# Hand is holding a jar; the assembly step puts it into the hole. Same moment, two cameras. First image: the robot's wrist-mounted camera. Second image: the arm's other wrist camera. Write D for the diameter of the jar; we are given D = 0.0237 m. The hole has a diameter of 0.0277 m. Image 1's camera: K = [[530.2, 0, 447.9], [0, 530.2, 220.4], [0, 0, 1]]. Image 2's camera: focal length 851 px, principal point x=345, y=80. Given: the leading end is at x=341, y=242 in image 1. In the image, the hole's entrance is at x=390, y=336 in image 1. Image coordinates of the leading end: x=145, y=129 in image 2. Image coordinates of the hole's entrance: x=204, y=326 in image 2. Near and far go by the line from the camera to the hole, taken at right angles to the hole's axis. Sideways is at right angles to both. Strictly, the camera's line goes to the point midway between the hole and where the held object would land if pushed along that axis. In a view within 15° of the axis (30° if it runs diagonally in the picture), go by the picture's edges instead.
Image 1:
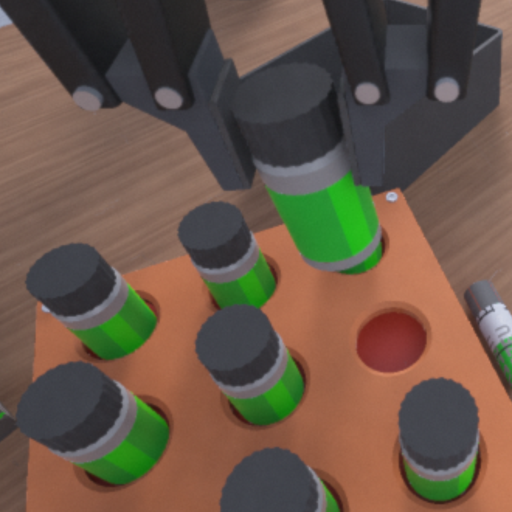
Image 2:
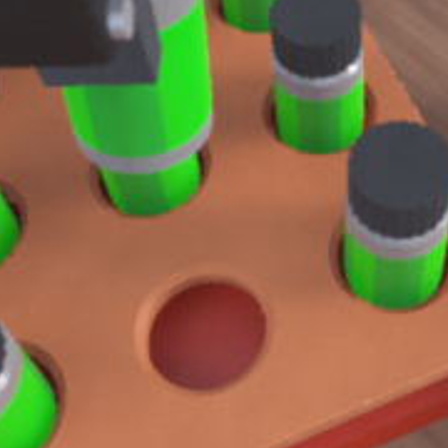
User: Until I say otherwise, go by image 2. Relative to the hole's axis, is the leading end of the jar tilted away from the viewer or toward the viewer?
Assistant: Toward

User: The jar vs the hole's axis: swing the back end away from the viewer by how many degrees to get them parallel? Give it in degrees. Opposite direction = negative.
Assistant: -5

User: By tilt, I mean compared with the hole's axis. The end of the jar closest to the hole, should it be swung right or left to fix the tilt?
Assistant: It should be swung right.

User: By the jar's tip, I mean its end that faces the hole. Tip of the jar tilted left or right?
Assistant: Left

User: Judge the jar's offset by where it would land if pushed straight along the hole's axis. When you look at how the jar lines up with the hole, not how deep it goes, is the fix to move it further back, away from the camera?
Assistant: No

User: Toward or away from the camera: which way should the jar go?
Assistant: Toward the camera
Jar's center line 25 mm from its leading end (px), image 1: x=316, y=178
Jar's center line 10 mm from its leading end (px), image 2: x=138, y=88
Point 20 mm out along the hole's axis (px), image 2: x=192, y=286
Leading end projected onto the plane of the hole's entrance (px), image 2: x=195, y=291
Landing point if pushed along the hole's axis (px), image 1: x=367, y=343

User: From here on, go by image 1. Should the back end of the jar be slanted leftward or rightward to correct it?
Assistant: It should be slanted rightward.

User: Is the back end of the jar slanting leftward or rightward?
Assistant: It slants leftward.
